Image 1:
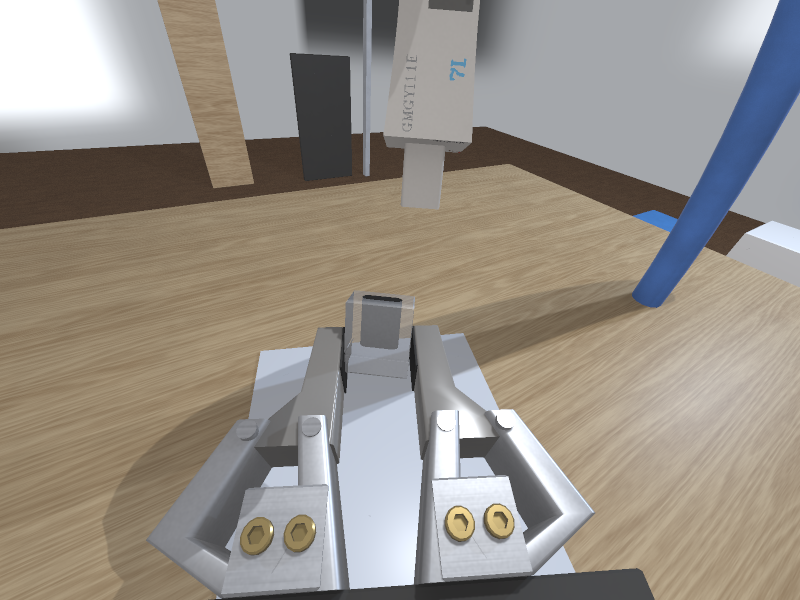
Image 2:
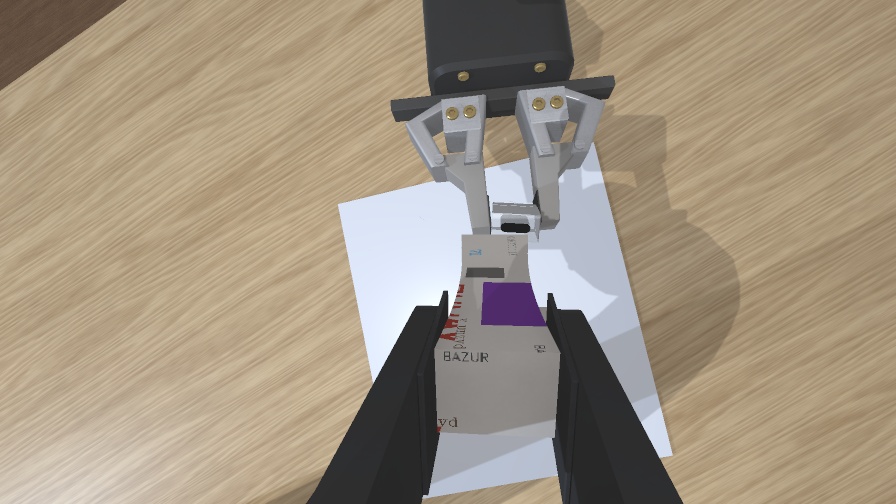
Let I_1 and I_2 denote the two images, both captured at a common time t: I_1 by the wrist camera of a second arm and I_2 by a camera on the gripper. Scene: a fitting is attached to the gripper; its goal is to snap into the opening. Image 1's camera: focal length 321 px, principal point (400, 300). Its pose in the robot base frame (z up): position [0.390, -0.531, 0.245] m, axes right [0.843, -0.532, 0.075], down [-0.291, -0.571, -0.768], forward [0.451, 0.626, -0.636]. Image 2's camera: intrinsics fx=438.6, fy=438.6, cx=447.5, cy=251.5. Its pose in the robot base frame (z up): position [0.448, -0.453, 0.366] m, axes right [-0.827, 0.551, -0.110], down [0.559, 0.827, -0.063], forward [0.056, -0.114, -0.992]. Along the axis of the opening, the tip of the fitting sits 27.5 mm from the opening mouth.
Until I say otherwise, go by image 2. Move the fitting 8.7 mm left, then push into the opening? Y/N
No. That move goes the wrong way. Roll the fitting 3 deg clockwise, as seen from its rear end. Shift the fitting 8.7 mm right. Then push it straight in.
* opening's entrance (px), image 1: (382, 298)
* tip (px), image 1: (419, 208)
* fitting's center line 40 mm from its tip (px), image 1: (434, 35)
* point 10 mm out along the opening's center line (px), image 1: (384, 266)
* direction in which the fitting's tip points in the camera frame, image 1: [-0.07, 0.95, 0.30]
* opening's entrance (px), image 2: (515, 228)
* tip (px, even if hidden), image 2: (494, 245)
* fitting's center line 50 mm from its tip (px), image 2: (494, 306)
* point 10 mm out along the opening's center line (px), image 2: (516, 234)
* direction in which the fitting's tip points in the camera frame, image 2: [0.10, -0.32, 0.94]
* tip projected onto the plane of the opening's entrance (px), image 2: (494, 226)
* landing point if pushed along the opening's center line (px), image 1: (410, 301)
